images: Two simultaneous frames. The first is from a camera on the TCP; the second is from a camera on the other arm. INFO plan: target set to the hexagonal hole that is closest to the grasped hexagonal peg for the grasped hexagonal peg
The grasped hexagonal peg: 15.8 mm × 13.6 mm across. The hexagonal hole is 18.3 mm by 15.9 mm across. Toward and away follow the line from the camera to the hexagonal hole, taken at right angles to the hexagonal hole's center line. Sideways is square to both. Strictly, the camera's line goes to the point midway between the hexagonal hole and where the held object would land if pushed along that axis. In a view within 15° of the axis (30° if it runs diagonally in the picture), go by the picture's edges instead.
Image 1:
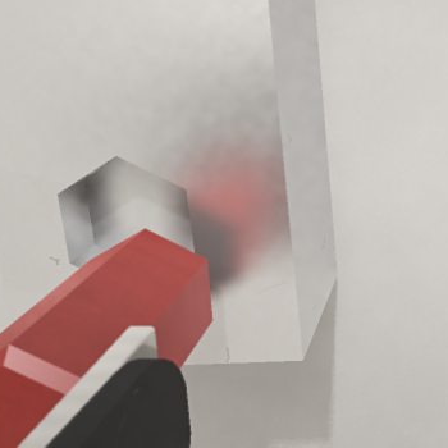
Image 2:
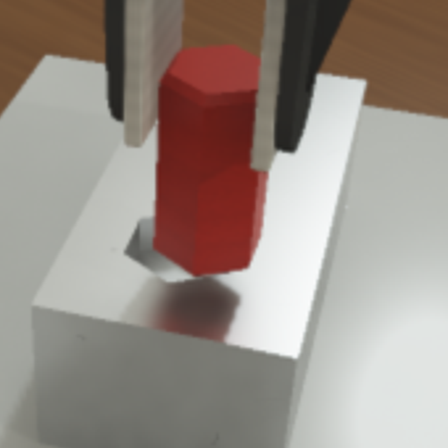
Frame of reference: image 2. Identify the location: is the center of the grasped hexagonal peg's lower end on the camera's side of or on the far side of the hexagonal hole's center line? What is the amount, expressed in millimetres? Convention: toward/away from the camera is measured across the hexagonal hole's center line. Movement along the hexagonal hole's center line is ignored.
Camera's side, 6.8 mm
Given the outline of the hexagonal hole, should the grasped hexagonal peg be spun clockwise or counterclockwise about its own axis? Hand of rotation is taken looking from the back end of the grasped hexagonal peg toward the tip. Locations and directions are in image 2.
Counterclockwise
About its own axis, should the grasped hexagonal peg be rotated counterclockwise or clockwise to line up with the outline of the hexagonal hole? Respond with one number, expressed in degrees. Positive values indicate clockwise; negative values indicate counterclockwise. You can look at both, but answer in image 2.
-2
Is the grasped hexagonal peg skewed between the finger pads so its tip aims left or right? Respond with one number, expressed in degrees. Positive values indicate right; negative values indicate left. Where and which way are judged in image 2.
0
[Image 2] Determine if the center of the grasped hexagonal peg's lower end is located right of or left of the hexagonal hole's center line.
Right
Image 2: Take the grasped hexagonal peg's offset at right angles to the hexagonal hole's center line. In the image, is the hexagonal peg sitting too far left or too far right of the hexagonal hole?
Right
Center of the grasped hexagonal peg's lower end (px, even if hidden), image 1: (156, 286)
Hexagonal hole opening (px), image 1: (127, 226)
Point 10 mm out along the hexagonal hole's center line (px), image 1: (87, 257)
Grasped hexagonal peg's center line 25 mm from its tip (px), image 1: (40, 412)
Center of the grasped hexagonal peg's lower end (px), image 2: (207, 248)
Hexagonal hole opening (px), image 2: (183, 244)
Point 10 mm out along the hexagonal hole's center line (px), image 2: (186, 189)
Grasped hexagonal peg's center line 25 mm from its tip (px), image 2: (219, 93)
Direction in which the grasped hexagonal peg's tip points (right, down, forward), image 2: [-0.04, 0.78, 0.63]
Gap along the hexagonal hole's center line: 4.8 mm
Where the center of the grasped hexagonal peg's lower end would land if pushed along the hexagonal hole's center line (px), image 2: (205, 275)
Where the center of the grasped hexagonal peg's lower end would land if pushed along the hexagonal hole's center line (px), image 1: (171, 270)
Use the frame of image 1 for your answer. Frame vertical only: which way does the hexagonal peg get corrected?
Toward the top
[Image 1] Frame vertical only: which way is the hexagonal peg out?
Toward the bottom
